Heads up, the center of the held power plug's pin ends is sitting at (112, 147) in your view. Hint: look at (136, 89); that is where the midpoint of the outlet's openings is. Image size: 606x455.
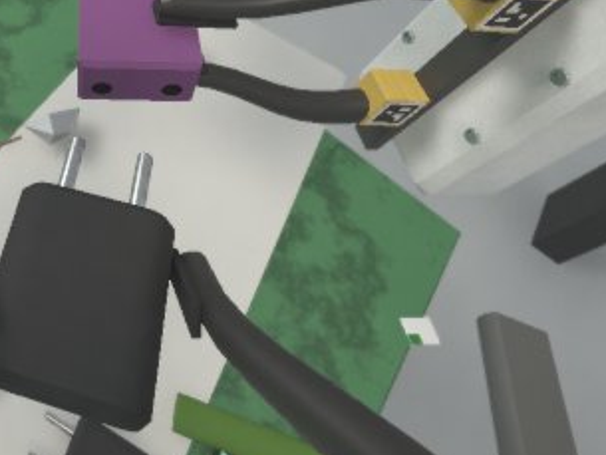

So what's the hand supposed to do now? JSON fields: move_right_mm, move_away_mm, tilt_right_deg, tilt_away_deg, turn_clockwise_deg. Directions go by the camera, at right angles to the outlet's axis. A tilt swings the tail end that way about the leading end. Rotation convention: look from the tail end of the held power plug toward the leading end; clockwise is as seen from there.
{"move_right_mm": 7.5, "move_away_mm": -13.1, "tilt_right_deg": 13, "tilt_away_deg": 1, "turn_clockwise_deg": 0}
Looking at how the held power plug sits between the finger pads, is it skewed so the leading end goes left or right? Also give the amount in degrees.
15 deg right
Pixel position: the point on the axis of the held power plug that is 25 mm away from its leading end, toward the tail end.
(91, 238)
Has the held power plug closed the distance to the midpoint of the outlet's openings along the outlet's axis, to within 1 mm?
no
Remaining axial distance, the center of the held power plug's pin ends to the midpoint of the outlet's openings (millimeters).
10.2 mm
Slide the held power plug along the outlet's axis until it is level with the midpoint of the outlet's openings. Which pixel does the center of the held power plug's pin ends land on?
(111, 114)
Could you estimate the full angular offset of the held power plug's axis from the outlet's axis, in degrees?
13
